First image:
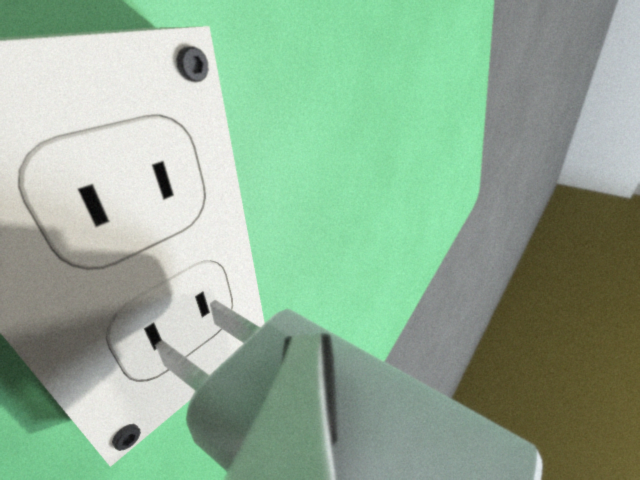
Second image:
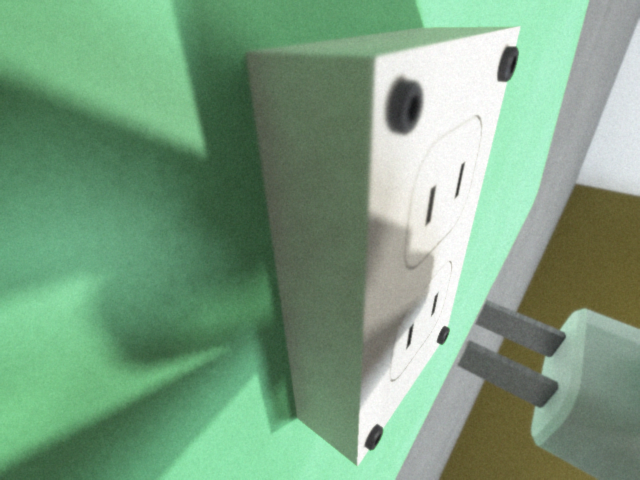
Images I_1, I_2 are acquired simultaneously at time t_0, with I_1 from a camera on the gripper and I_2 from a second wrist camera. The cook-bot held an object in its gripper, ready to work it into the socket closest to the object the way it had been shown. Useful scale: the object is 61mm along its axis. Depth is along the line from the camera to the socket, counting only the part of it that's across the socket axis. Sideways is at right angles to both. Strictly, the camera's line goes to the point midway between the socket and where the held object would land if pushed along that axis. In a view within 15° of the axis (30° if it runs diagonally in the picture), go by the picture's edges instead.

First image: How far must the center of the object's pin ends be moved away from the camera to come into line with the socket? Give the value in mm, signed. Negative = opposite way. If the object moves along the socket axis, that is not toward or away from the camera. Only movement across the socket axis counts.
7

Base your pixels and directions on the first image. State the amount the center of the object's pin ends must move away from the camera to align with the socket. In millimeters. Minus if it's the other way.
7

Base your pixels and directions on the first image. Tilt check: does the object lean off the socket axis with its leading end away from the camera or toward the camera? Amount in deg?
7.0 degrees toward

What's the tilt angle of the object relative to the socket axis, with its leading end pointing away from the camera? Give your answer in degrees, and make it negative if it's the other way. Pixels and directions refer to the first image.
-7.0
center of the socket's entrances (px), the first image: [179, 319]
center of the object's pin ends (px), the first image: [189, 330]
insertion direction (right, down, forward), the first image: [-0.77, -0.34, 0.54]
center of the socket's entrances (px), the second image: [422, 319]
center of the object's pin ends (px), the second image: [470, 330]
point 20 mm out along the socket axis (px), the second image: [515, 363]
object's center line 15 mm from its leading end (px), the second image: [553, 368]
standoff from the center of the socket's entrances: 11 mm
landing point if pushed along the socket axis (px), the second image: [420, 307]
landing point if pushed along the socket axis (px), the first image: [161, 307]
